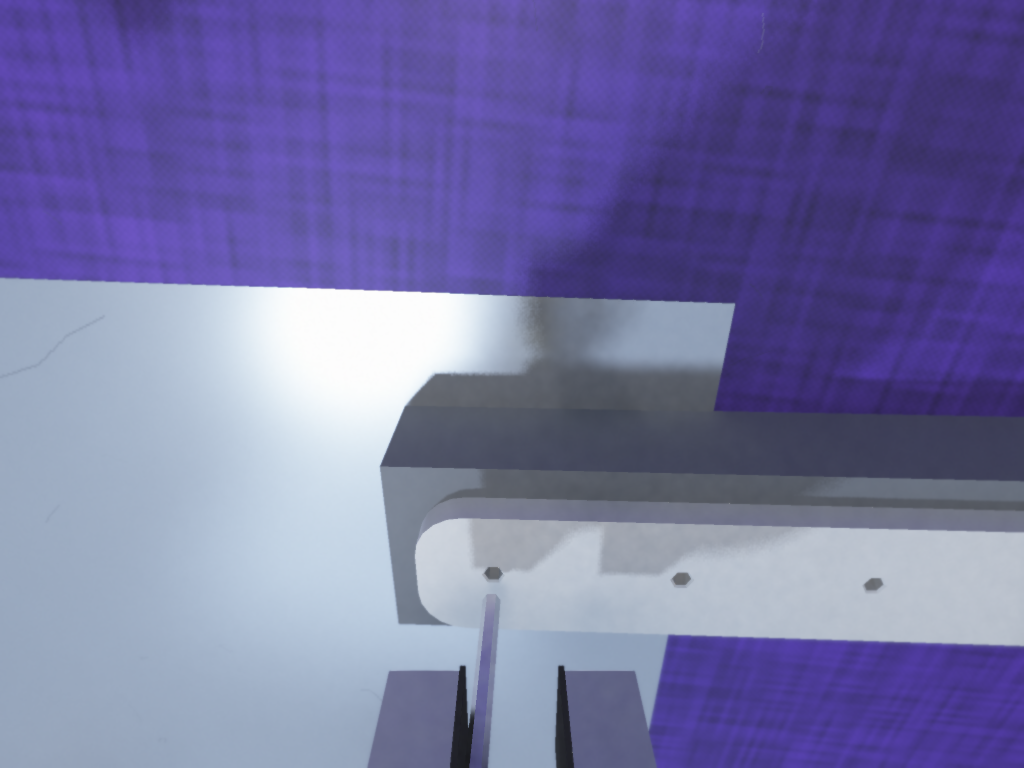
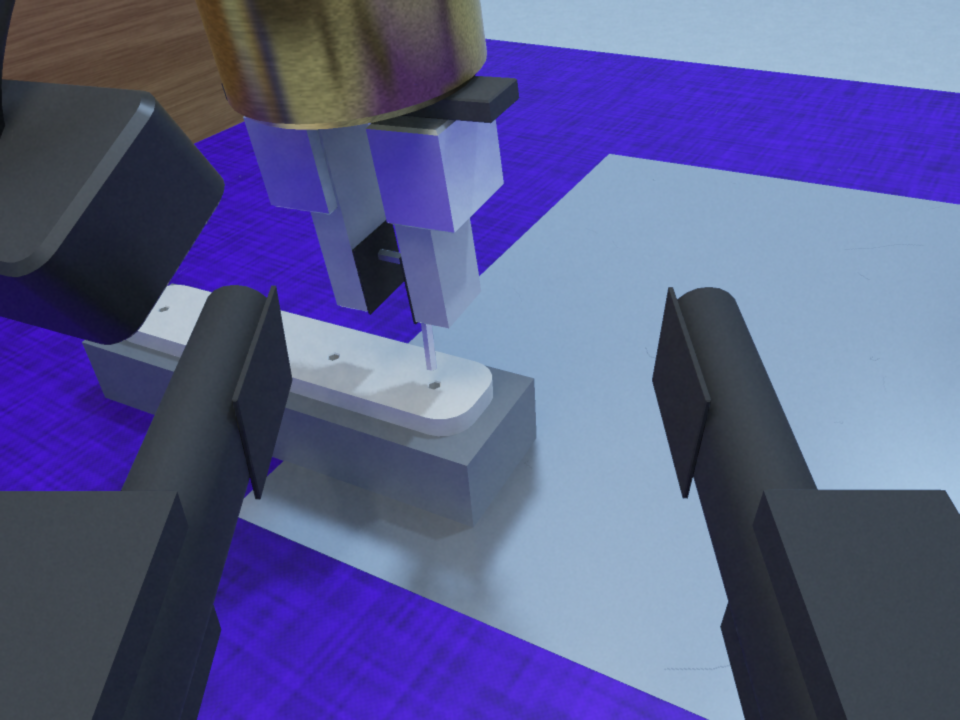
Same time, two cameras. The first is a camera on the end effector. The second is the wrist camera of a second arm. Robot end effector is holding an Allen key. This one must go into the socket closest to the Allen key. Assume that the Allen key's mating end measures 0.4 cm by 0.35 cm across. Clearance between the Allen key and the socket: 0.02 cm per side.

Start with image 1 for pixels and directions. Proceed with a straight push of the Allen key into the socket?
Yes. It's lined up and straight, so push it straight in.
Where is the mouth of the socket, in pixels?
[493, 574]
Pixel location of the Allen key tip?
[491, 598]
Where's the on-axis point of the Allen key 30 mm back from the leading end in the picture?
[479, 728]
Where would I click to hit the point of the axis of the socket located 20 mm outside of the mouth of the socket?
[487, 646]
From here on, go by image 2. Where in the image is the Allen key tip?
[431, 367]
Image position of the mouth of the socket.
[434, 384]
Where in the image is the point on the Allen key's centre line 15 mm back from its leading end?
[427, 331]
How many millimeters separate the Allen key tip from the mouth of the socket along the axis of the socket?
7.3 mm
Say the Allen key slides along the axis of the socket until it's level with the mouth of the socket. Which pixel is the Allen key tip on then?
[434, 384]
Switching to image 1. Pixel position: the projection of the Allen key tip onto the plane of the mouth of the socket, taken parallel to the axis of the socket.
[493, 574]
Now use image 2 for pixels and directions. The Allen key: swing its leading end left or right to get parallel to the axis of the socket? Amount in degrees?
Right, 0.3 degrees
